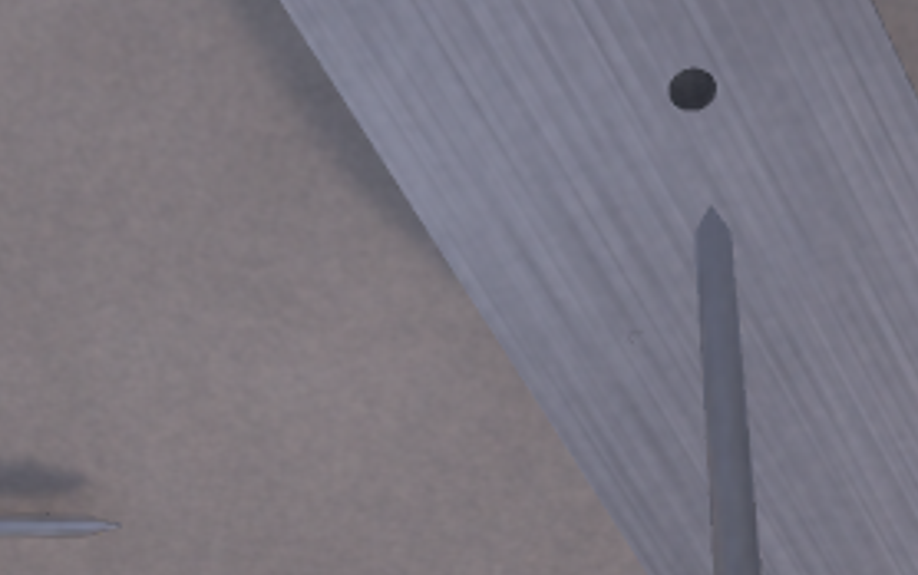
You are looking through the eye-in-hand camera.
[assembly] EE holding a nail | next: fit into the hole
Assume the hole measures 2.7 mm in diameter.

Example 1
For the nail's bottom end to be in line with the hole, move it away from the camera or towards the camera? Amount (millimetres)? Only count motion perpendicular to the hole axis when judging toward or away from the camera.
2.2 mm towards

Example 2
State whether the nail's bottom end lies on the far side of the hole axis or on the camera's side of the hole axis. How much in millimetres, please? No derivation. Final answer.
2.2 mm to the far side

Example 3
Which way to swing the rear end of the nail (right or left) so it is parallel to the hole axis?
right

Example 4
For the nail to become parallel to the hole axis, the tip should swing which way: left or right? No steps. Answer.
left

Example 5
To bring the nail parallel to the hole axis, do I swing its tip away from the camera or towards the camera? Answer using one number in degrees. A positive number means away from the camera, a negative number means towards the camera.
0

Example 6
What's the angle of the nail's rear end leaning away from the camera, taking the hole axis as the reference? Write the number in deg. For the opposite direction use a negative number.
0

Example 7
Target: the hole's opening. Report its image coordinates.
[692, 89]

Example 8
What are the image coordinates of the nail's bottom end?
[710, 208]

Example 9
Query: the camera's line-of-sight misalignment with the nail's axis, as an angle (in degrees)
31

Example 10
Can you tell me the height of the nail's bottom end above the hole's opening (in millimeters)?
9.5

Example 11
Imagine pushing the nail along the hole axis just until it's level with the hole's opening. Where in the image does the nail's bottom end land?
[695, 124]

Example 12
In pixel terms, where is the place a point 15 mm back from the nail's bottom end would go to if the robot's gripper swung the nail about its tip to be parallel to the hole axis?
[741, 370]
